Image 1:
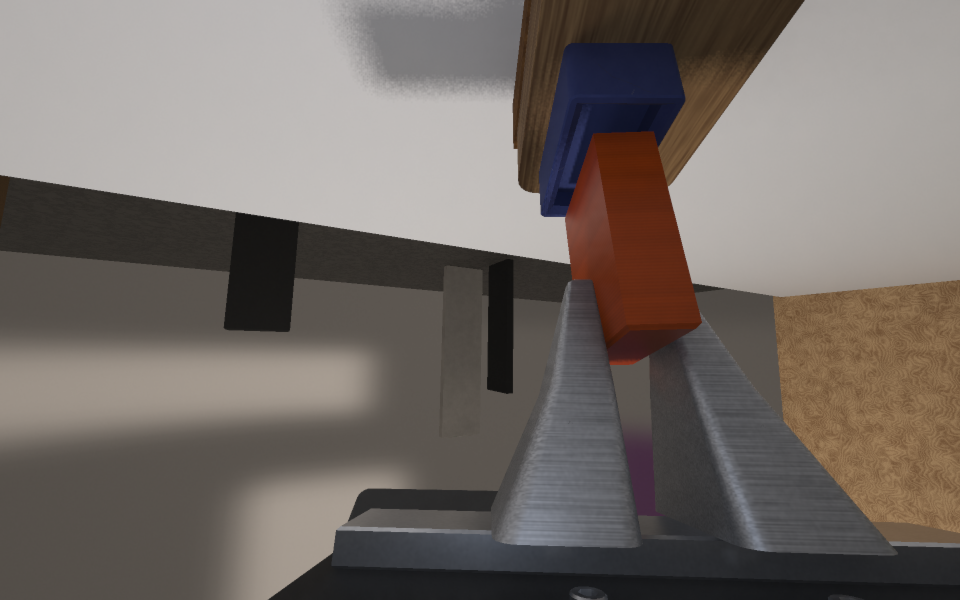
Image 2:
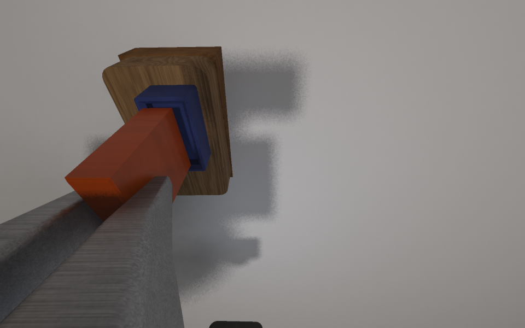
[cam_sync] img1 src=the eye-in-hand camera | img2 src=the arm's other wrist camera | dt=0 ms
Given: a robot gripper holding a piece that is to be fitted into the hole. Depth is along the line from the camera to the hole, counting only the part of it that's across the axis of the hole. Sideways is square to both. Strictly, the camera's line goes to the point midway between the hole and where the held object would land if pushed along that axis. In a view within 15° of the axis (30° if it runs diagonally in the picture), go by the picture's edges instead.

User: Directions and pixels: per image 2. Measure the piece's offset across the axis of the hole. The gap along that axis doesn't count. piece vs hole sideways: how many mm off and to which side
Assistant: 1.9 mm, left

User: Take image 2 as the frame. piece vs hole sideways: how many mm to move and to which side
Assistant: 1.9 mm, right

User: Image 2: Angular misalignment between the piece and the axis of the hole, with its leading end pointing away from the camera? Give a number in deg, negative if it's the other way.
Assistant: -2

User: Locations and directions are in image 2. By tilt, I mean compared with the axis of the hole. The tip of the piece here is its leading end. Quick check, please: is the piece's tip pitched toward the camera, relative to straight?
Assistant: Yes

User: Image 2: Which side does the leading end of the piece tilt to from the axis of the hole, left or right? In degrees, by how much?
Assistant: right, 2°

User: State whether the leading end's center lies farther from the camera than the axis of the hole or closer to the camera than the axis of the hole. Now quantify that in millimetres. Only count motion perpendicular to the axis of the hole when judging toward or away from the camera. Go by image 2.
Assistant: closer, 0.6 mm
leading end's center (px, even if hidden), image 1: [601, 179]
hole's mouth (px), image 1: [598, 170]
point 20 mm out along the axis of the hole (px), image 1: [606, 237]
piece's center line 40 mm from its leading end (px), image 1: [627, 325]
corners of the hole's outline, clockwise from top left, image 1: [583, 110], [663, 111], [609, 211], [553, 210]
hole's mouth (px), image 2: [174, 139]
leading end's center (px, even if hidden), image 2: [169, 138]
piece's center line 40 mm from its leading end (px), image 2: [125, 202]
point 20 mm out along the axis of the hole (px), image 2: [158, 165]
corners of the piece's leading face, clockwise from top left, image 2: [146, 109], [171, 108], [189, 162], [168, 162]
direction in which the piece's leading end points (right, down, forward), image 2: [0.04, -0.64, 0.76]
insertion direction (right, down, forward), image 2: [0.00, -0.64, 0.77]
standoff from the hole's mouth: 1.6 mm
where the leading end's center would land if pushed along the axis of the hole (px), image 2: [171, 136]
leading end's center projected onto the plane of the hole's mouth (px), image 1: [601, 174]
